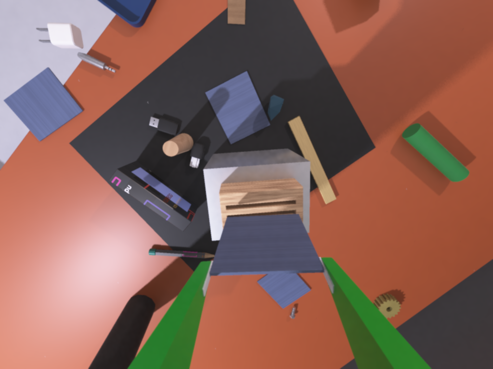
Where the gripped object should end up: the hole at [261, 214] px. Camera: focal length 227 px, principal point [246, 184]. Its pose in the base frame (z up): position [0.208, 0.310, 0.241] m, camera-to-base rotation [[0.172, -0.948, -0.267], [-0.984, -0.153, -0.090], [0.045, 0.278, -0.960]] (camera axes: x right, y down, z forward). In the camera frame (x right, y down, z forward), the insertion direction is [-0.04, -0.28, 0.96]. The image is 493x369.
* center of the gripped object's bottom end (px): [262, 216]
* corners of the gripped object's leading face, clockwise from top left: [227, 216], [297, 213], [297, 216], [227, 219]
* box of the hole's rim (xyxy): [226, 210, 295, 219]
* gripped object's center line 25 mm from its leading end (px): [263, 228]
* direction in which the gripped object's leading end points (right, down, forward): [0.04, -0.26, 0.96]
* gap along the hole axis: 13.2 mm
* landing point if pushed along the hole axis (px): [260, 210]
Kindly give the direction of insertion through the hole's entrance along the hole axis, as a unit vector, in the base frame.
[0.00, 0.00, -1.00]
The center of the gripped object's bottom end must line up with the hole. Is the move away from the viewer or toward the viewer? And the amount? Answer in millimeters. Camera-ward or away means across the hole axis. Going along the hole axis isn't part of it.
away, 4.3 mm
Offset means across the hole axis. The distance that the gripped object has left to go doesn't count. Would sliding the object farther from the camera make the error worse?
No
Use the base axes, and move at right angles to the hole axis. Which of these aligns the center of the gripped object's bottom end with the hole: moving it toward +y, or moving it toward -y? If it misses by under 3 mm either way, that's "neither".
neither
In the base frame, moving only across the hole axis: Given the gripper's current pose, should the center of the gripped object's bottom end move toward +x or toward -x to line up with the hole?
-x
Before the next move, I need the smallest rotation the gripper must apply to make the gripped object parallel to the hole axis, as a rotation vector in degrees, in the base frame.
[5, 0, 0]
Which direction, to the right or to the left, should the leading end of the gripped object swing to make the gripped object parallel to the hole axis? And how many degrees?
left, 5°
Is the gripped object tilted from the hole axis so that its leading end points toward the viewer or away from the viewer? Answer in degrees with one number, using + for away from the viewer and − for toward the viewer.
2
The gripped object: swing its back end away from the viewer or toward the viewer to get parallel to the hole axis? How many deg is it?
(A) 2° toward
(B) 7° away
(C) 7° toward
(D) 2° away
D
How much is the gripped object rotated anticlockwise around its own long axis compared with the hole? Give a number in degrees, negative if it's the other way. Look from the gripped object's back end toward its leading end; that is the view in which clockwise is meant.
0
